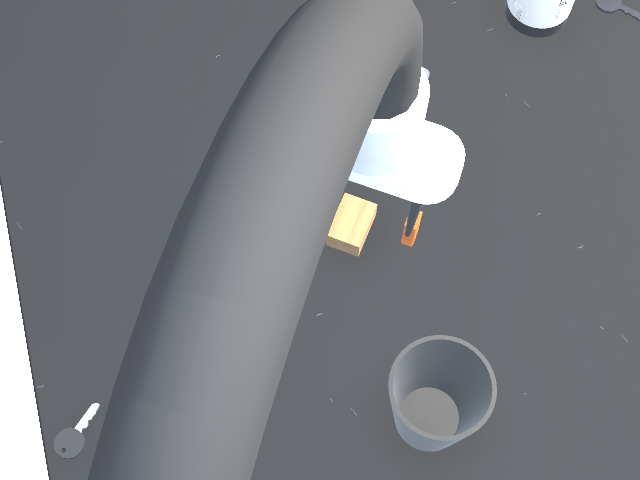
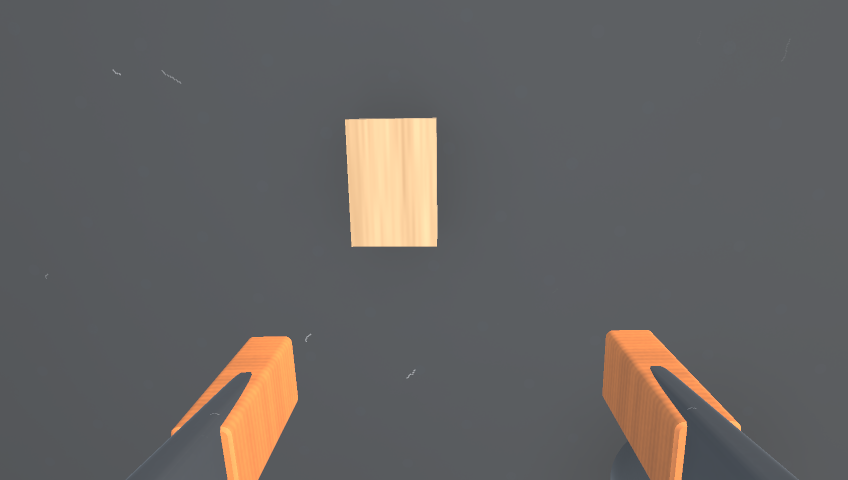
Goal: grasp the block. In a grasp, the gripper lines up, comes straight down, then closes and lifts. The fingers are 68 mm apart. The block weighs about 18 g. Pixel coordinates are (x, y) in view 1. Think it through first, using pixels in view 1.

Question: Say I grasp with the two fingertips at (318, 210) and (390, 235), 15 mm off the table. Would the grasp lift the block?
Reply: Way in: clear.
The fingers overlap it by 7 mm from their tips.
Width at the pads: 30 mm
Once gripped, the pads press on it head-on.
Weight: about 18 g
Center of mass: (351, 224), 1 mm horizontally from the middle of where it's gripped
The pads can hold that.
Answer: Yes
